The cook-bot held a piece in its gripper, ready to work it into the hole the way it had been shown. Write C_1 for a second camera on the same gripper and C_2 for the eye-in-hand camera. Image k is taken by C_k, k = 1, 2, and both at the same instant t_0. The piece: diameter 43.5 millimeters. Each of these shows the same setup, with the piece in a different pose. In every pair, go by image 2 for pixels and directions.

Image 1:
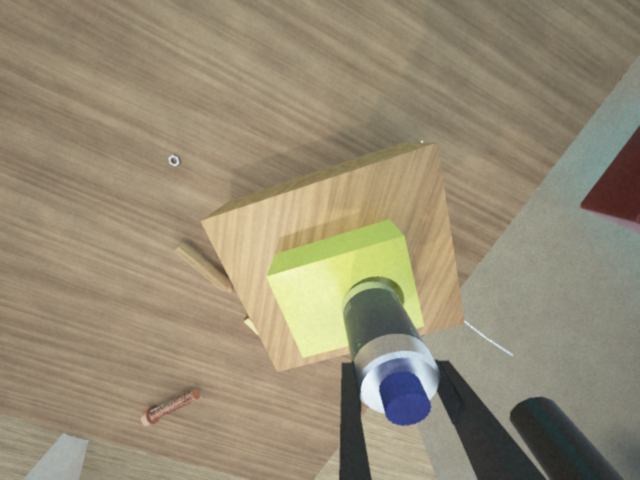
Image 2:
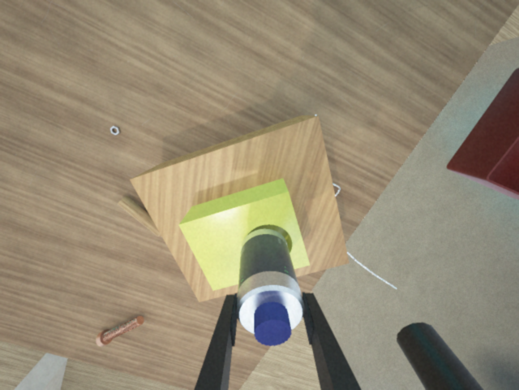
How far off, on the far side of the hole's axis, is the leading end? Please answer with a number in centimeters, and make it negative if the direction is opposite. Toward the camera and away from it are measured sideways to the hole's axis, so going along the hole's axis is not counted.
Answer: 0.18

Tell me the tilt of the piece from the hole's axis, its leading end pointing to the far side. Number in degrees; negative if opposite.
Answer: -0.1

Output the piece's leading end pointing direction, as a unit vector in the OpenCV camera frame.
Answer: [-0.04, -0.36, 0.93]

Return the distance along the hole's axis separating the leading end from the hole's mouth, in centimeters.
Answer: 0.08

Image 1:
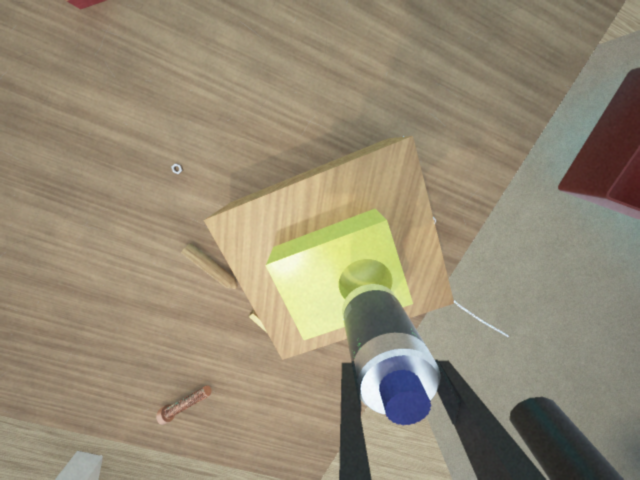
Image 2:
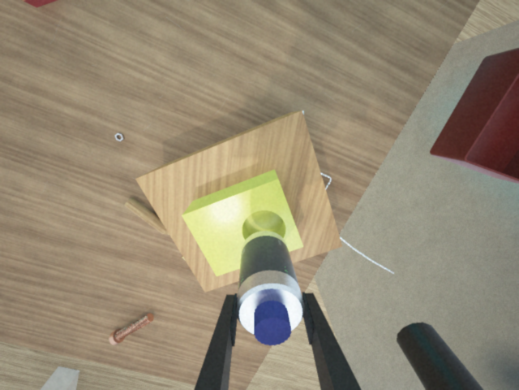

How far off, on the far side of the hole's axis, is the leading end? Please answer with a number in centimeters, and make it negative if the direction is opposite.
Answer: 0.85

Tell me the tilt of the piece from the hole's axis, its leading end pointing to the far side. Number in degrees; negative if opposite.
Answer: 1.3

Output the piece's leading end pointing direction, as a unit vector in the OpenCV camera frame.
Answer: [-0.03, -0.32, 0.95]

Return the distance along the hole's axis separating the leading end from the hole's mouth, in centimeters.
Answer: 2.25

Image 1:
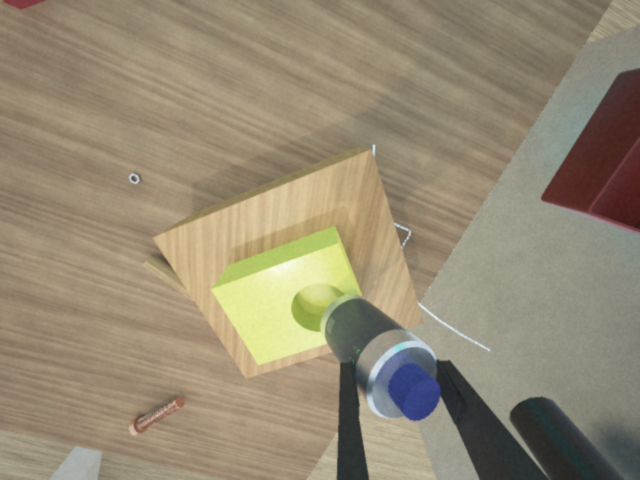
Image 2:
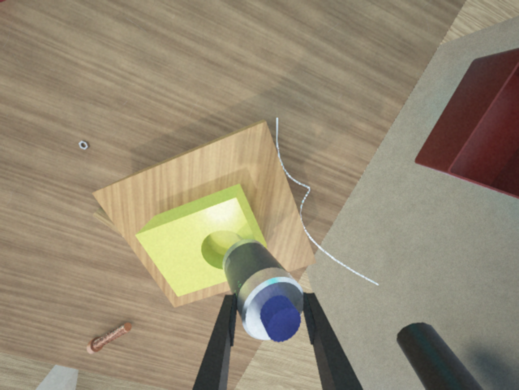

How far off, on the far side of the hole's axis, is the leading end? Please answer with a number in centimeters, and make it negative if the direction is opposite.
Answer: 0.19

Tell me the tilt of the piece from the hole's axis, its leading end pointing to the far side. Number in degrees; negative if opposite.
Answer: 14.0

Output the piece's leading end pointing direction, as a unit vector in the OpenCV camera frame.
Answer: [-0.34, -0.17, 0.93]

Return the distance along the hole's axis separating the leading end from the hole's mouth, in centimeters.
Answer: 0.75

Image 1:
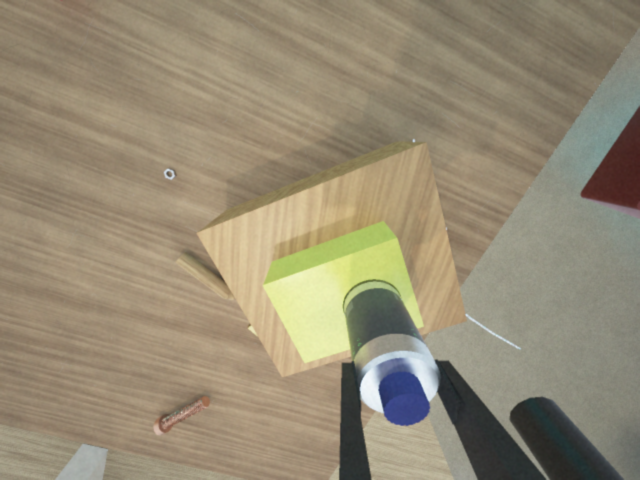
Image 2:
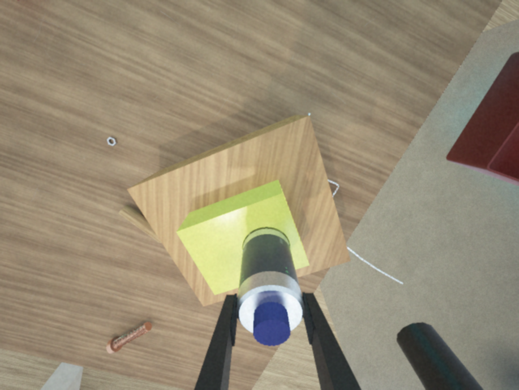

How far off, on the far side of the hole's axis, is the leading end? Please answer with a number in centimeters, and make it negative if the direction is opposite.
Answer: 0.00

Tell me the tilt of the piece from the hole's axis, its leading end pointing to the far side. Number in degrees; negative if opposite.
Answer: 0.0

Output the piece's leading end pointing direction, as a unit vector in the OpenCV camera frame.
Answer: [-0.01, -0.36, 0.93]

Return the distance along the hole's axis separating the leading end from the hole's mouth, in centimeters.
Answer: 0.02
